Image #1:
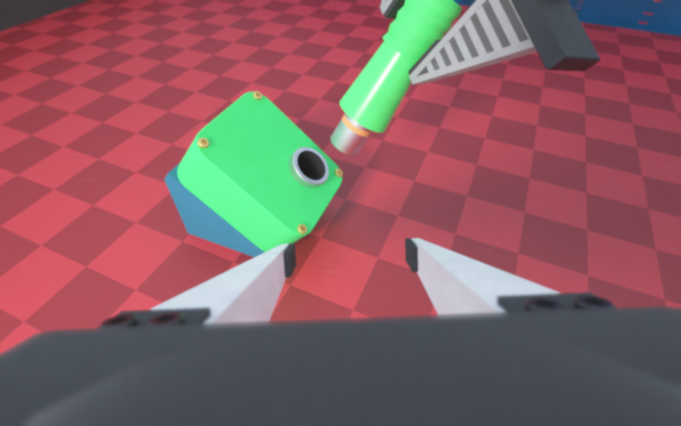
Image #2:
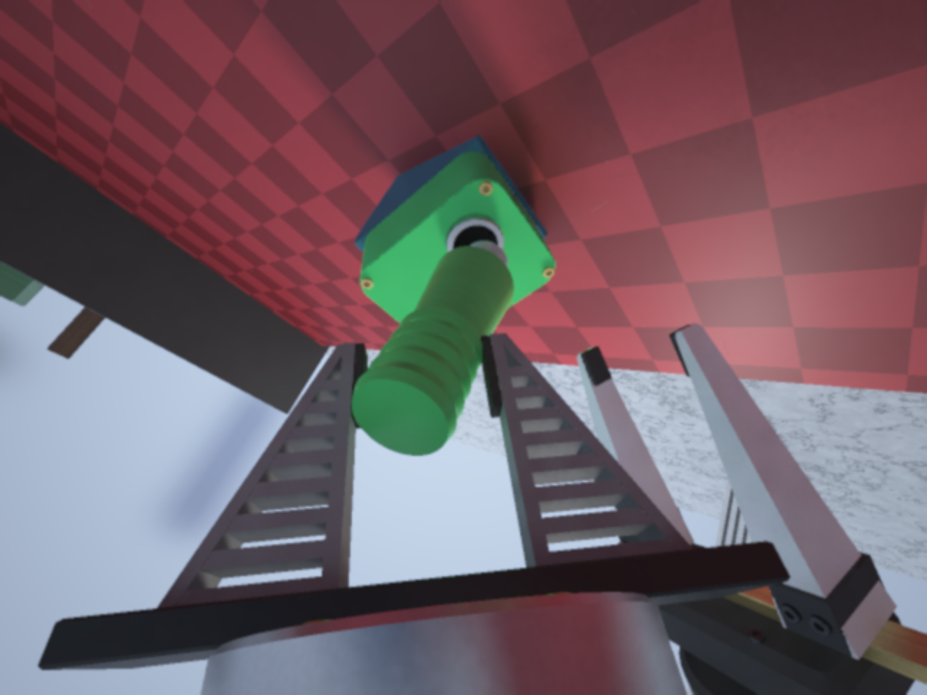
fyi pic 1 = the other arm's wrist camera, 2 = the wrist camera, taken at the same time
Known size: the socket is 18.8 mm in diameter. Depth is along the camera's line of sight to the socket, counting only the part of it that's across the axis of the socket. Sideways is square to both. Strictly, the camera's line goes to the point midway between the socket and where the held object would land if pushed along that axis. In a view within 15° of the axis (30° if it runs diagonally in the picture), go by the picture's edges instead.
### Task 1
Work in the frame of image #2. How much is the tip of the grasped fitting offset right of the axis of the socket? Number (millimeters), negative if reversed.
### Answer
2.0
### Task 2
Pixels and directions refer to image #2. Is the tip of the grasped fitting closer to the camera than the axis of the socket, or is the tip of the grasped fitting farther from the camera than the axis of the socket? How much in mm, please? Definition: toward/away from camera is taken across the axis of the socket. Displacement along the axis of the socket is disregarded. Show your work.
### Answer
Image #2: tip at [485, 262], socket at [475, 246]
Image #1: tip at [343, 145], socket at [311, 165]
Let g be the gap along the axis, d the offset away from image #2's camera, and s the offset to the right in image #2
s ≈ 2.0 mm
In image #2 it looks 6.3 mm out along the axis: 0.49 g + 0.87 d - 0.01 s = 6.3
In image #1 it looks 19.6 mm out along the axis: 0.7 g - 0.7 d - 0.15 s = 19.6
Solving: g = 22.8 mm, d = -5.6 mm
Answer: Closer, 5.6 mm
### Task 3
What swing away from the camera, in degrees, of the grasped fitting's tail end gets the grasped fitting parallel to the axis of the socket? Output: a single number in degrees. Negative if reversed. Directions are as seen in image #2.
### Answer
13
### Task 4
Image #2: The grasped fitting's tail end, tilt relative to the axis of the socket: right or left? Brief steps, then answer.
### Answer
Tip at [485, 262]
50 mm back along its center line: [444, 337]
If it were straight, that would be at [514, 356]
The difference has a component of 60.4 px left
At about 3.72 px/mm, that's 60.4 / 3.72 = 16.2 mm
Its tail end leans asin(16.2 / 50) = 19° that way, so its tip points right
Answer: Left
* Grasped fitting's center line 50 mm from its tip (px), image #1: [397, 61]
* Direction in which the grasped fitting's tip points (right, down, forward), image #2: [0.27, -0.56, 0.79]
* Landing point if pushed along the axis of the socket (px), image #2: [476, 232]
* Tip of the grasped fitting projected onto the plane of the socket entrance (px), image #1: [320, 165]
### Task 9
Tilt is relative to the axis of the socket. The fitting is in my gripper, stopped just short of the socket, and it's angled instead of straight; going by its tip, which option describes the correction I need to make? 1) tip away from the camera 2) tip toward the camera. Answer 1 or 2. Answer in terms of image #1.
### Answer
1
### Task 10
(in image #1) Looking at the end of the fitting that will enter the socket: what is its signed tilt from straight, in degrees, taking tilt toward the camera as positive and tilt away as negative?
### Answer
16°
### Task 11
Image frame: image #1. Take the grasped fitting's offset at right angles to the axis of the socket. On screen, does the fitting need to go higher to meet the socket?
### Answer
Yes
